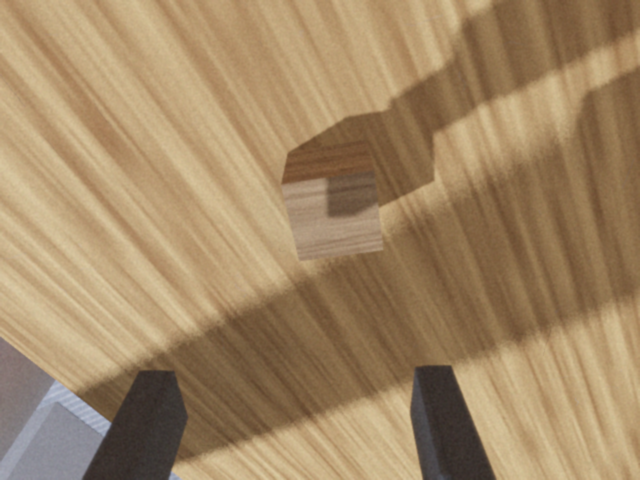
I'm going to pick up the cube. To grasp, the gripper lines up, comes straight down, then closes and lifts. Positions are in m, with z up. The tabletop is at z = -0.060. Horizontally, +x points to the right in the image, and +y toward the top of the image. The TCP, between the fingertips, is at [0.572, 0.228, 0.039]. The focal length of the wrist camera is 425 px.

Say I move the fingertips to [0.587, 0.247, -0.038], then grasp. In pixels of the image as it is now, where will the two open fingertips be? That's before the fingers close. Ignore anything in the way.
[265, 203] and [419, 199]

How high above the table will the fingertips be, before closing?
0.022 m

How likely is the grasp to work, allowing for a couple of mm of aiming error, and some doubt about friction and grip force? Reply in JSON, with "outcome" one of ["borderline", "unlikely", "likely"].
{"outcome": "likely"}
